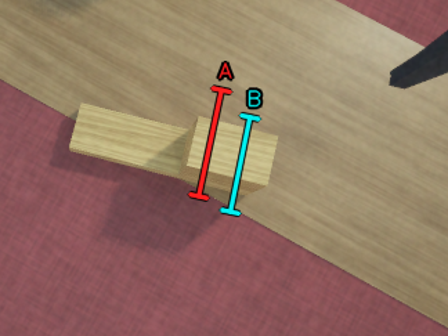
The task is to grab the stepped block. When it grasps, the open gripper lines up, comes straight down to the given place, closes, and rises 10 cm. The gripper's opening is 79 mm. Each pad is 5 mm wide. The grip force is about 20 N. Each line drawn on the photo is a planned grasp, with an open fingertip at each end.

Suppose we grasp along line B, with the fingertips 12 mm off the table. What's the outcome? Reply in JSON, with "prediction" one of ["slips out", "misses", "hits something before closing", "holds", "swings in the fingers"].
{"prediction": "holds"}
